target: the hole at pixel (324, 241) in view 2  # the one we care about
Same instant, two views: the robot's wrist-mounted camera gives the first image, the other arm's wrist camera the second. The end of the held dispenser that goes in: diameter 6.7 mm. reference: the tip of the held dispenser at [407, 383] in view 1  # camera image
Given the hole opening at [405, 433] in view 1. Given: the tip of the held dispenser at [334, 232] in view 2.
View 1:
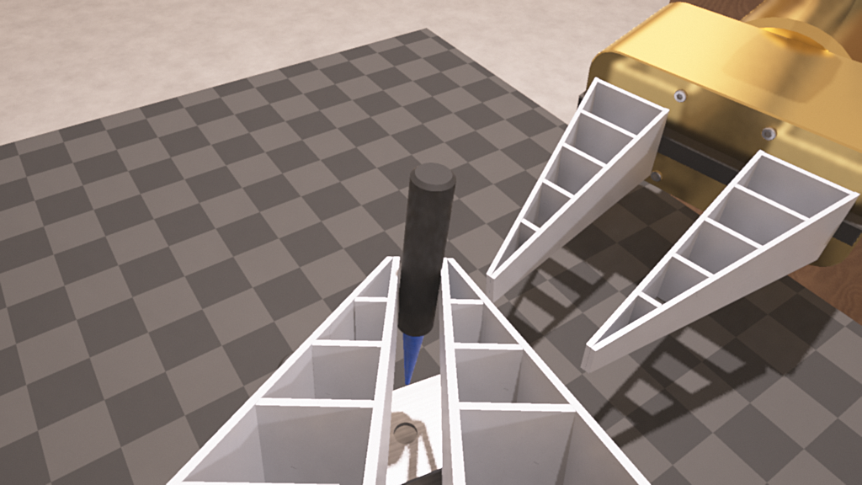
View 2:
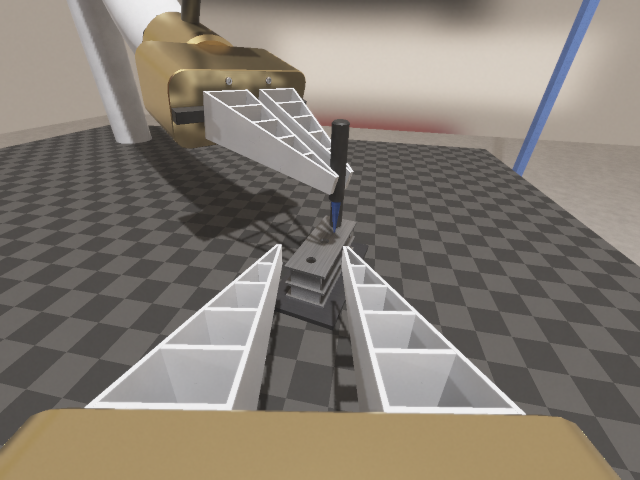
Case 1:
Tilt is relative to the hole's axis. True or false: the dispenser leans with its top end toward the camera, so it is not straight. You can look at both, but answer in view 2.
True
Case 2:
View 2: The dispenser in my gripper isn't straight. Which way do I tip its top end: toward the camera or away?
Away from the camera.
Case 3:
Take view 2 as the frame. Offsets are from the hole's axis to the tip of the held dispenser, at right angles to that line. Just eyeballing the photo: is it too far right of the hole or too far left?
It's too far right.
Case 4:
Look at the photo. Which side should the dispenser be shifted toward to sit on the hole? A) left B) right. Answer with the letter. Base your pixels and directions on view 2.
A
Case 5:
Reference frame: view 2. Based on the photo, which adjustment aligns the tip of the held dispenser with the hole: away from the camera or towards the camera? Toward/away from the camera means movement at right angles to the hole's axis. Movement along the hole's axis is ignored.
away
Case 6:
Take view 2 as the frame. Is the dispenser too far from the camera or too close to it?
Too close to the camera, by 6.3 mm.
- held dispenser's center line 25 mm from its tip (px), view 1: [414, 328]
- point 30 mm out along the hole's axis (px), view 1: [405, 376]
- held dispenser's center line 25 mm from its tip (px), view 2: [336, 201]
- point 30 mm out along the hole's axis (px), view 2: [326, 205]
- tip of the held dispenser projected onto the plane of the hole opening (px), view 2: [333, 246]
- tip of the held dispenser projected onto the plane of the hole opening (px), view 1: [407, 405]
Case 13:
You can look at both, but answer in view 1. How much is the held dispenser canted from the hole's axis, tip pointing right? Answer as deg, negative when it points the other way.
-4
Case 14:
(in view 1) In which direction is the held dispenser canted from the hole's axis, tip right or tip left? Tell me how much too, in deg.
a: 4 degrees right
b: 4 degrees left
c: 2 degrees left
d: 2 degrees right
b
